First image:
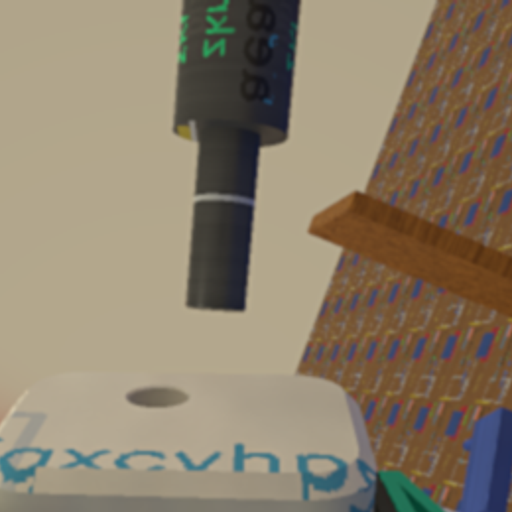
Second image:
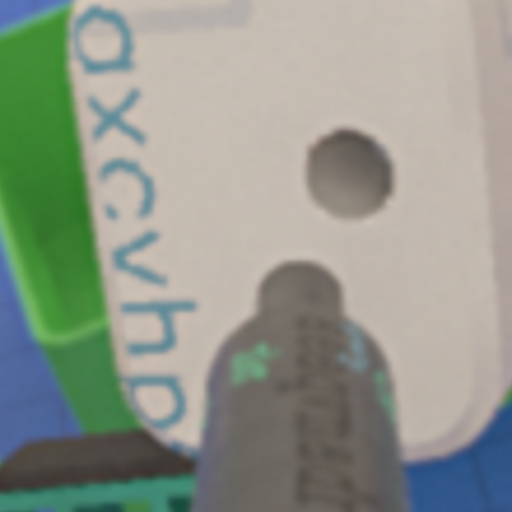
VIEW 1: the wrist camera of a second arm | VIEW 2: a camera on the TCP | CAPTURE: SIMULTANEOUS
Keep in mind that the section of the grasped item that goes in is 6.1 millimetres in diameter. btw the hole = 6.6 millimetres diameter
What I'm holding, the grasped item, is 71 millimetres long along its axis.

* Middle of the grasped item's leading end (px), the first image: (215, 310)
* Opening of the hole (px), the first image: (158, 395)
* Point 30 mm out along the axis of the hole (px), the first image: (150, 94)
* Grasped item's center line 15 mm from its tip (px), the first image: (228, 156)
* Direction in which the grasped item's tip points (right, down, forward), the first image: [-0.08, 0.99, 0.15]
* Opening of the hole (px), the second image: (347, 176)
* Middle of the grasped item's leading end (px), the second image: (299, 301)
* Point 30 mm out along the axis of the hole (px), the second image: (204, 295)
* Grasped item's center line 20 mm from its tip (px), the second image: (300, 413)
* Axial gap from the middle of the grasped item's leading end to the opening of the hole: 10 mm
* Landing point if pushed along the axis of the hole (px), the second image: (340, 263)
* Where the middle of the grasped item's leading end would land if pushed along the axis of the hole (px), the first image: (214, 401)
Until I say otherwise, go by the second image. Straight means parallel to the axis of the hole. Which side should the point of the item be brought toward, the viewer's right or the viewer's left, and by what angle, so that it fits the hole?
The viewer's right, 17°
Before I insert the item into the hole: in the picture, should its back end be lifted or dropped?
Lifted
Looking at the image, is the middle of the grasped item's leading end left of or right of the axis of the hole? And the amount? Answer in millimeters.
1 mm left
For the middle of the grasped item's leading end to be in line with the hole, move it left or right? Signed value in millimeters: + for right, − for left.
1
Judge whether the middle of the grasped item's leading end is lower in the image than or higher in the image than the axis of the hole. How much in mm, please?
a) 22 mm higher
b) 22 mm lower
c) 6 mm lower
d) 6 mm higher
c
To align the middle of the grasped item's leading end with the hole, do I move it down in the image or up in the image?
Up
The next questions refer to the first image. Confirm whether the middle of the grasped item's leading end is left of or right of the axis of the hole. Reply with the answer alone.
Right
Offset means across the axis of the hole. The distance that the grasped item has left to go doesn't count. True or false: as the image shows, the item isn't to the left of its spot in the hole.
True
